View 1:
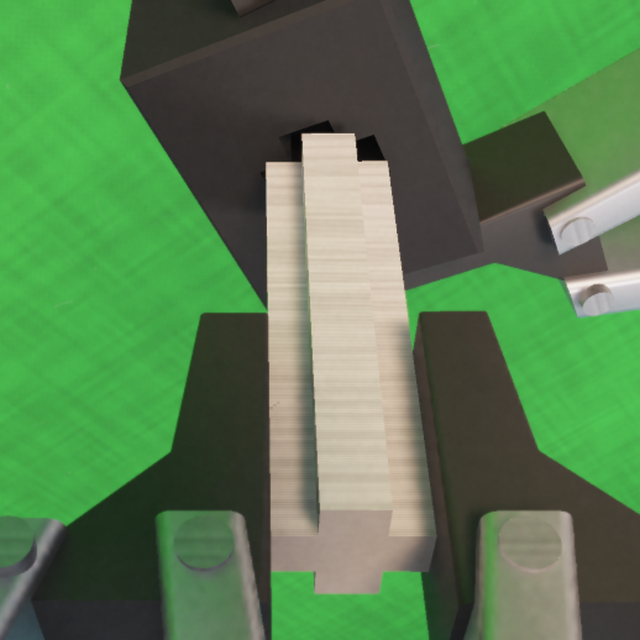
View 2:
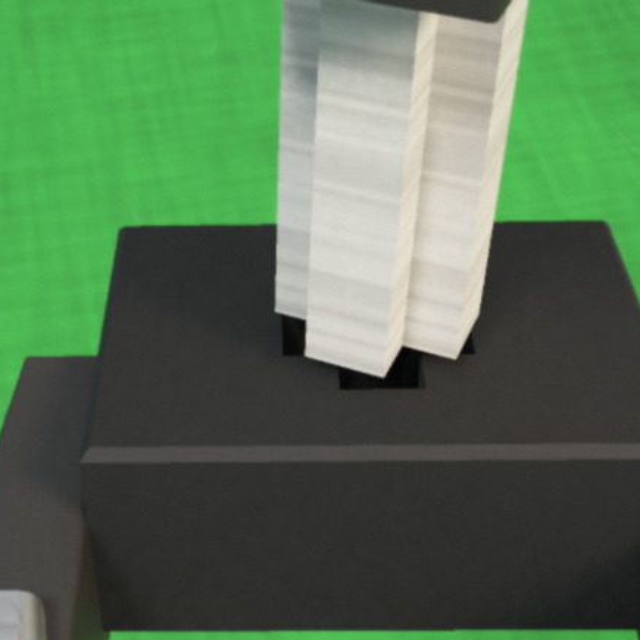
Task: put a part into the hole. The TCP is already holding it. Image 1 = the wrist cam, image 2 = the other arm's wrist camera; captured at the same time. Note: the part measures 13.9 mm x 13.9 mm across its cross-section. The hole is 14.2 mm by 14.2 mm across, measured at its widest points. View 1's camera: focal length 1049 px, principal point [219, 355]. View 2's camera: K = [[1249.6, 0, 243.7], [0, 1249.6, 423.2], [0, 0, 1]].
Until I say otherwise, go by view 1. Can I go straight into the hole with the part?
Not yet. Roll the part 23° counterclockwise, as seen from its tail end. Then push it straight in.

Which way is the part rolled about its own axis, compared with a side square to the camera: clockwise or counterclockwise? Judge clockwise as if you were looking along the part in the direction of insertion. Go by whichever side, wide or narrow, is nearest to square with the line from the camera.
Clockwise
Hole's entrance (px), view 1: [325, 172]
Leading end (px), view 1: [325, 182]
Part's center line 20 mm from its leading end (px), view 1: [334, 304]
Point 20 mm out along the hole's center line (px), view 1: [330, 297]
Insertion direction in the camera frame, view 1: [0.03, -0.77, 0.63]
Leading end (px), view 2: [376, 312]
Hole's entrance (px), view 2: [376, 330]
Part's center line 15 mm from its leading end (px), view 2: [393, 131]
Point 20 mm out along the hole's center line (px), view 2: [390, 81]
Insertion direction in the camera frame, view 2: [0.02, 0.76, 0.64]
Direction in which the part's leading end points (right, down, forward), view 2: [0.00, 0.75, 0.66]
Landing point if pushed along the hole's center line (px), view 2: [375, 330]
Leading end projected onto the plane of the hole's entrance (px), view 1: [325, 172]
